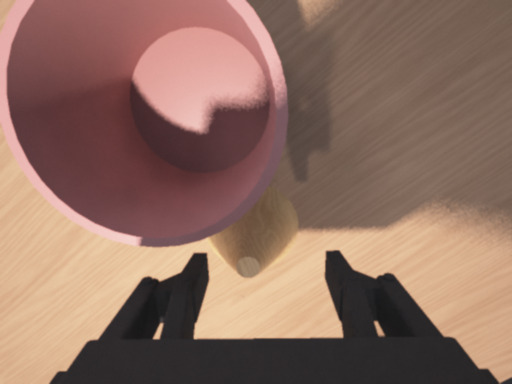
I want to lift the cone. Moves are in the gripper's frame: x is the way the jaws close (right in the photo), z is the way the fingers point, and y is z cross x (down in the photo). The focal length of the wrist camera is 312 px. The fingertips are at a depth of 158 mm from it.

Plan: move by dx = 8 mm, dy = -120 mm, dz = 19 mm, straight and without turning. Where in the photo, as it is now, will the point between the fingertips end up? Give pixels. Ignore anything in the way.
(279, 6)

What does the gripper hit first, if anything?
The mug

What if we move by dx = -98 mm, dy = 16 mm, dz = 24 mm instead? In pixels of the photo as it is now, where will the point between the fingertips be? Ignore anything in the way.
(104, 271)
